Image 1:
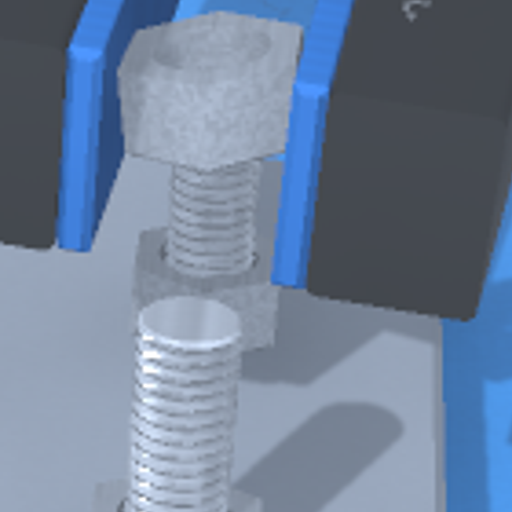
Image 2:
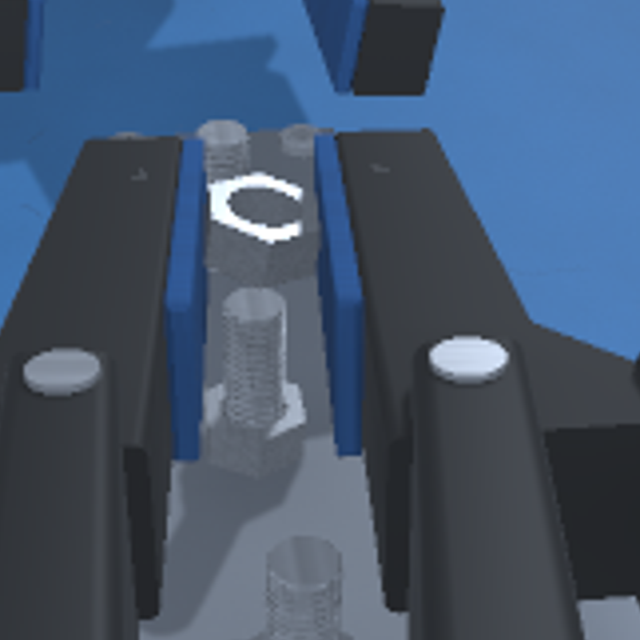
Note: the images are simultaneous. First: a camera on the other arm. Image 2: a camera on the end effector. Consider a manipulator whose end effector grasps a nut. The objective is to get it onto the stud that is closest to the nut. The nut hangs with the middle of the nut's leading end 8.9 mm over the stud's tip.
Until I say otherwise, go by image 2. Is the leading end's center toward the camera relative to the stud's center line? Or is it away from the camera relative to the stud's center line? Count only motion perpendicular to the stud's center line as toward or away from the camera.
toward
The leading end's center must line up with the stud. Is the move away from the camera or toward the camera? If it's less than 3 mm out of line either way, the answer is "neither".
away
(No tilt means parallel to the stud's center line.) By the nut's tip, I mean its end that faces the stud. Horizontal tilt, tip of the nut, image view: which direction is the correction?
Right
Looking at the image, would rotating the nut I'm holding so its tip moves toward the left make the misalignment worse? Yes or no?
Yes
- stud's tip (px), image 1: [191, 319]
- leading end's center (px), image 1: [217, 134]
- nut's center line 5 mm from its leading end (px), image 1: [211, 49]
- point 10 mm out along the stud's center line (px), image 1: [204, 153]
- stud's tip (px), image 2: [255, 303]
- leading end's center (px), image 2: [256, 255]
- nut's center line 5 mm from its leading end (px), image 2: [265, 207]
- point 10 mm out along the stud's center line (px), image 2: [256, 213]
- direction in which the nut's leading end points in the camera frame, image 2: [-0.15, 0.88, 0.44]
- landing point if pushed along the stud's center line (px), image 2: [255, 336]
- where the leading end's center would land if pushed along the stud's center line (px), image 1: [206, 278]
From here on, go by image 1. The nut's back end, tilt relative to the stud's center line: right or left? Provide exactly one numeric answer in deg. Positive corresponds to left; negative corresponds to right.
8.6
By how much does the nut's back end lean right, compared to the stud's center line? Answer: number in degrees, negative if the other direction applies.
-8.6
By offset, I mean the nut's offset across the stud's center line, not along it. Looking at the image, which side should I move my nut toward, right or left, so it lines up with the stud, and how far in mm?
Left, 0.7 mm
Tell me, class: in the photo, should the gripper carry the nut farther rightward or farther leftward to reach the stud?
It should carry it farther leftward.
